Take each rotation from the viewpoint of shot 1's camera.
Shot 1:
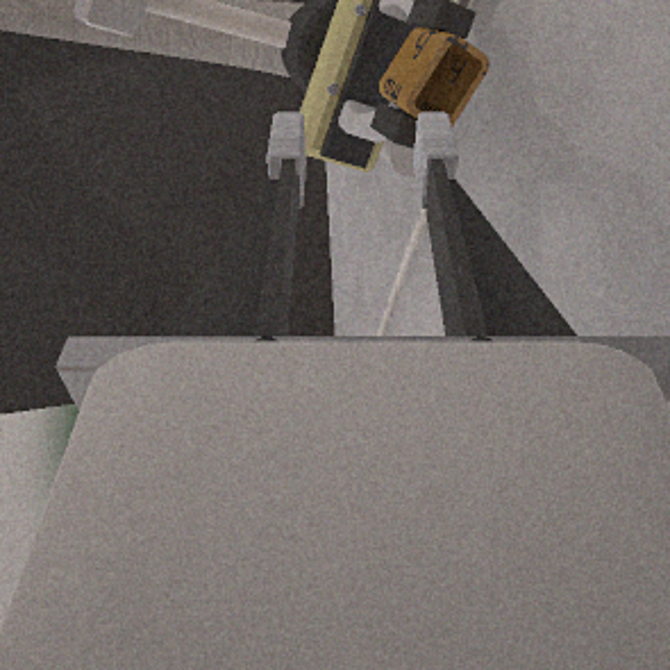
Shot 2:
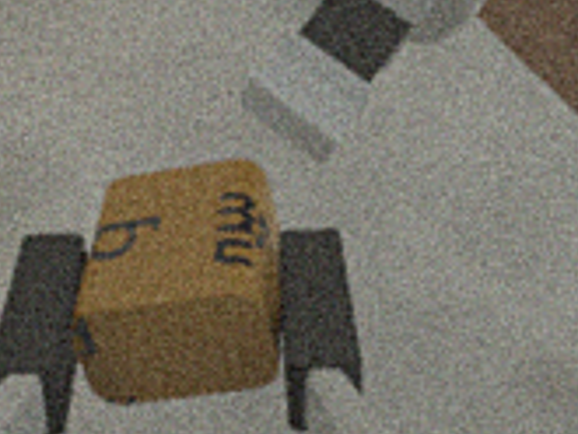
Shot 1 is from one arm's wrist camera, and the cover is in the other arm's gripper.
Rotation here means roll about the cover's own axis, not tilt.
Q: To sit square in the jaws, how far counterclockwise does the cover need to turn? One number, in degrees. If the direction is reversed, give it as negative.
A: +13
